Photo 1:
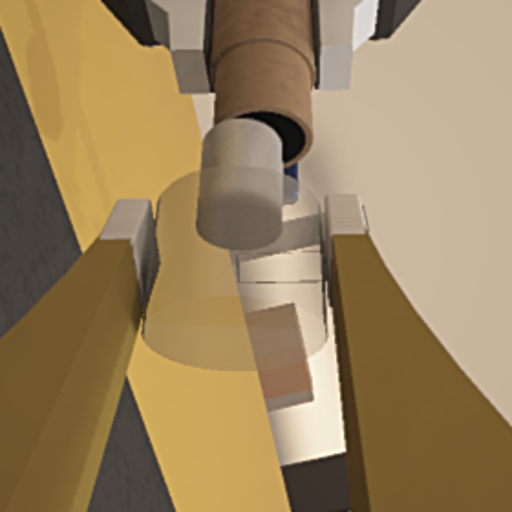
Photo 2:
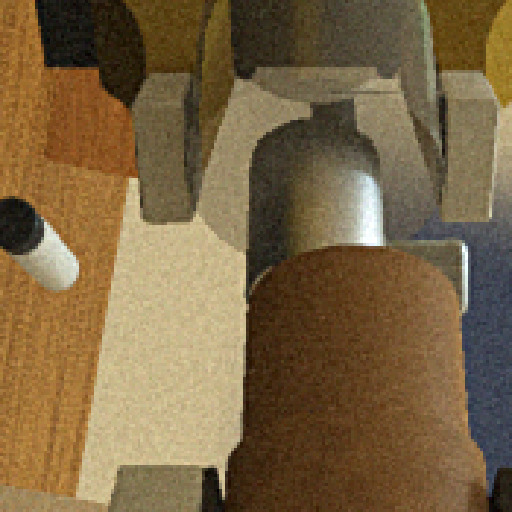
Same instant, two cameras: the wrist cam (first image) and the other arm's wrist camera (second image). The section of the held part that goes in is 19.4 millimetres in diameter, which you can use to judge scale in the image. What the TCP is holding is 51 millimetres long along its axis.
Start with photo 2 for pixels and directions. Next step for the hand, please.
Move the held part 4.8 mm right and 8.2 mm toward the camera. Then slide it straight in.

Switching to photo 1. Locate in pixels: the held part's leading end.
(242, 144)

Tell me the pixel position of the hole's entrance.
(263, 140)

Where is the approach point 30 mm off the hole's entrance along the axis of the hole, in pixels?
(263, 238)

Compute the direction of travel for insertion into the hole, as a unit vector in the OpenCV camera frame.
[-0.02, -0.85, 0.53]

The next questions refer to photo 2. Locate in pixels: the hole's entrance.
(352, 313)

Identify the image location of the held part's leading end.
(315, 302)

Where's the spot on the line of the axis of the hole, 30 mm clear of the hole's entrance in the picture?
(349, 137)

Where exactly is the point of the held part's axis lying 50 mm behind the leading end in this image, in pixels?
(314, 52)

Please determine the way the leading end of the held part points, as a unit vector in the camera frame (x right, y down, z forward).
[0.01, 0.89, -0.46]

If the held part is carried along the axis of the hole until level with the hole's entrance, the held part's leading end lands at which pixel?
(315, 351)

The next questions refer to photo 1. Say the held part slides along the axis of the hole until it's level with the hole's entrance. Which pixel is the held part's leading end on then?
(242, 120)

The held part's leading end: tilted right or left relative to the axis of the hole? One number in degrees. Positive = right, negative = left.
1

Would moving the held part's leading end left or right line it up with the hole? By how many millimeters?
right, 5.3 mm

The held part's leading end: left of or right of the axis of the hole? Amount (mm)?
left, 5.3 mm
